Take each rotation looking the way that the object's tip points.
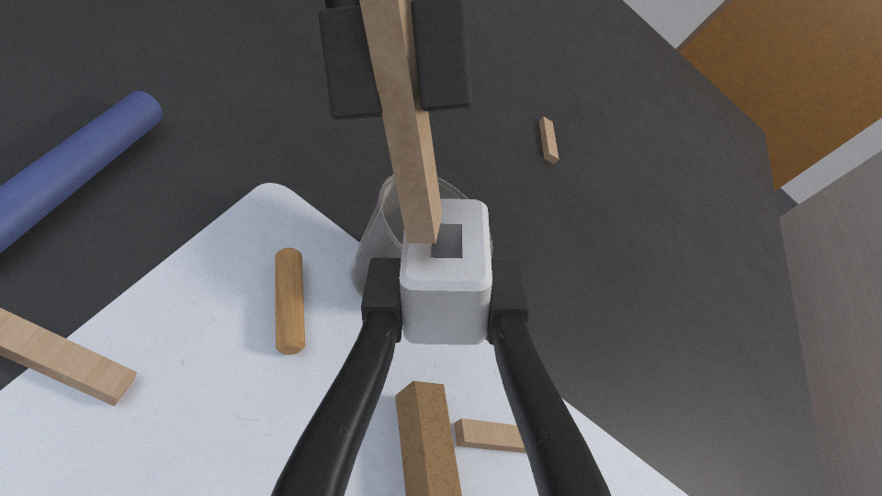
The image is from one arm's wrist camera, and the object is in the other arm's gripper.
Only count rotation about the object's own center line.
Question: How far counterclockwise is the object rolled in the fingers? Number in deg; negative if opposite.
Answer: -6.6

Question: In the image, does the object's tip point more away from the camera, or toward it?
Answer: away
